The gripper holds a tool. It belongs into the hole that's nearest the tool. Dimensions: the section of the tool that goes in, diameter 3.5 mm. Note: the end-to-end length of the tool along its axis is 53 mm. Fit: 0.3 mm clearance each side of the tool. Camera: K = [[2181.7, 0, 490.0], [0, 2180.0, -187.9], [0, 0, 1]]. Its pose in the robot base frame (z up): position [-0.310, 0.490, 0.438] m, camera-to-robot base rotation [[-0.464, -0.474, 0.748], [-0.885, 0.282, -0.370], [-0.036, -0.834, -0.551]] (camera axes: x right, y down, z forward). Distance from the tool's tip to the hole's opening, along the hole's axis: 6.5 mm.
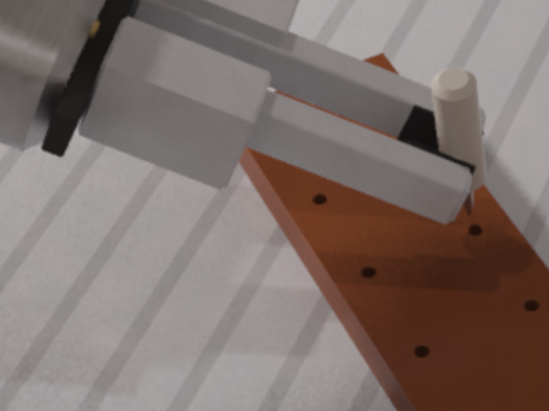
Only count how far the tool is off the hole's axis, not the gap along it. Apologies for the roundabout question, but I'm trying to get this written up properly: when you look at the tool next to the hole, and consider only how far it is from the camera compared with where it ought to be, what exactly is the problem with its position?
It's too close to the camera
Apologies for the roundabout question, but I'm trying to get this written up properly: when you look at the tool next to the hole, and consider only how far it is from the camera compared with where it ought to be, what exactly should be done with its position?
Move it farther from the camera
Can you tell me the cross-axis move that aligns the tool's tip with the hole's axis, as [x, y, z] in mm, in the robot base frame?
[0.5, -1.8, 0.0]
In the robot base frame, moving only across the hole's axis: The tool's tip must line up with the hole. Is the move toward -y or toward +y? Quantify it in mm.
-y, 1.8 mm
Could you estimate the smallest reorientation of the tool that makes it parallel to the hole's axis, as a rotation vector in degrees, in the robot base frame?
[4, 4, 0]
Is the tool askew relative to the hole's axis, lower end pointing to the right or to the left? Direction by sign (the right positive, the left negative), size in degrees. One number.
2.2
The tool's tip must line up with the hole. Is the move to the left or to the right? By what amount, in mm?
right, 1.4 mm
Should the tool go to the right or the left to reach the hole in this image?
The right
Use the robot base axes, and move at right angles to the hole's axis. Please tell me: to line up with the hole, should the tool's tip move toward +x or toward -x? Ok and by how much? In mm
+x, 0.5 mm
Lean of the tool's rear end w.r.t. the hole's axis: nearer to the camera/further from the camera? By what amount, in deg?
nearer, 5.1°
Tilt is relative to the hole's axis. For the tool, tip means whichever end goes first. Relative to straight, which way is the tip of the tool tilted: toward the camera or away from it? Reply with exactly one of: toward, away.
away
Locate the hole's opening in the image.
[475, 229]
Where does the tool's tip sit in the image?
[469, 215]
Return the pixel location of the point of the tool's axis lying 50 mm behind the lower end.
[454, 87]
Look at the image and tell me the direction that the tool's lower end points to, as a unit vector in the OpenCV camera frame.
[0.07, 0.78, 0.62]
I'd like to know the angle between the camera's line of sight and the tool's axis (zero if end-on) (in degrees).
41.1°
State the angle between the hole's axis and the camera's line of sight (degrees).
45.8°
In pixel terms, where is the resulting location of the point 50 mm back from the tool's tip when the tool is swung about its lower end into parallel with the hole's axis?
[461, 74]
